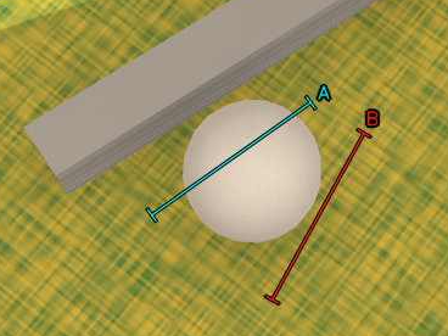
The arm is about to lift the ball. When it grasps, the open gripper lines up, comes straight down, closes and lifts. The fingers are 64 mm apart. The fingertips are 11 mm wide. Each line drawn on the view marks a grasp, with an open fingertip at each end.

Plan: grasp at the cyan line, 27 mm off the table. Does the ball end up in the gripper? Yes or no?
Yes
